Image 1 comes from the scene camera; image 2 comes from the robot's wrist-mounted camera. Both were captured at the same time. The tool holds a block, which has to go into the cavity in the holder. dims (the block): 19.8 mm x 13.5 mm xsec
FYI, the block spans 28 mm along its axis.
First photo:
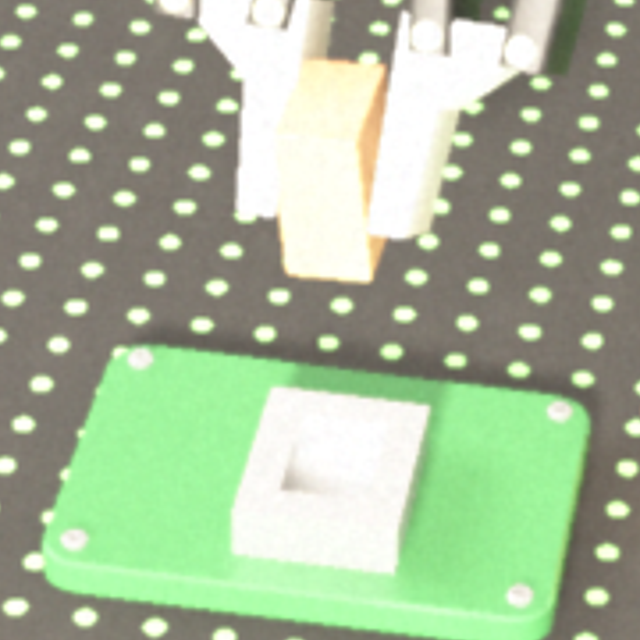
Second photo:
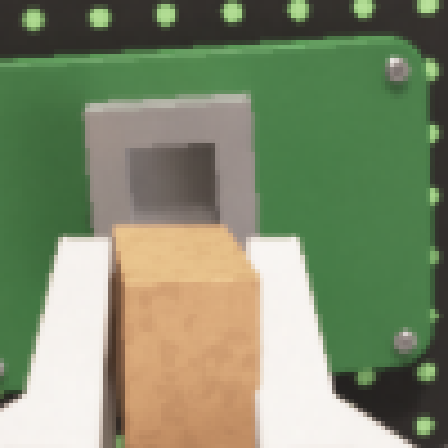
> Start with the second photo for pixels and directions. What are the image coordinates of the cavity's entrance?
(174, 207)
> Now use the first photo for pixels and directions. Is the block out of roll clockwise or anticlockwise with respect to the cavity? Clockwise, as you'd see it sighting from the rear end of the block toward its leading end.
Clockwise
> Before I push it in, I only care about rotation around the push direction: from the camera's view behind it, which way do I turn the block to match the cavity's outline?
Counterclockwise
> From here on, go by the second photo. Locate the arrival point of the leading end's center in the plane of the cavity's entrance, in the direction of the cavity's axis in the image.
(171, 212)
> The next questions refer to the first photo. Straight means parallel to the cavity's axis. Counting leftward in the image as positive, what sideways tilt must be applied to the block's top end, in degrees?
-6.3°
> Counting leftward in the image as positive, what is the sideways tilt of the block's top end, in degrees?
6.3°
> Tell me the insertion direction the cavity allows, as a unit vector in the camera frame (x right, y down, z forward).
[-0.09, 0.81, 0.58]
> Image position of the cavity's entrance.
(333, 457)
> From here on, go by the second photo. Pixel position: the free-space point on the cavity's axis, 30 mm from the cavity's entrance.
(173, 261)
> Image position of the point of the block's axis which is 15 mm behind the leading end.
(180, 338)
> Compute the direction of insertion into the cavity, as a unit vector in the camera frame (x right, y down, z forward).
[0.00, -0.06, 1.00]
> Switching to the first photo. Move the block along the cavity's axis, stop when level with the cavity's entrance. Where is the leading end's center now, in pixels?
(337, 454)
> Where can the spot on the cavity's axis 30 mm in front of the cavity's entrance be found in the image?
(337, 314)
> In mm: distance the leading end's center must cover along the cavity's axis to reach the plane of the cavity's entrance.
45 mm
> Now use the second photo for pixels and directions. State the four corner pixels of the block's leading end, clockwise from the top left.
(113, 227), (223, 224), (223, 376), (115, 380)
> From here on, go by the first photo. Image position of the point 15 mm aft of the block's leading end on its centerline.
(335, 166)
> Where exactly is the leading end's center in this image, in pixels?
(344, 239)
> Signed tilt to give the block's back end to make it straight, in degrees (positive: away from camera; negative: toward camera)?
+3.5°
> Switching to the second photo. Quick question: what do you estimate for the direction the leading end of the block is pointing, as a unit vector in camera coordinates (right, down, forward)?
[-0.10, 0.02, 1.00]
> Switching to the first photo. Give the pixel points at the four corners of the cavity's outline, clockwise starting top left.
(302, 414), (386, 424), (365, 501), (279, 490)
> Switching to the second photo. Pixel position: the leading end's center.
(169, 303)
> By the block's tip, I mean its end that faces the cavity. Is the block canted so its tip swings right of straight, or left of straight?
Left
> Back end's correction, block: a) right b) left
b
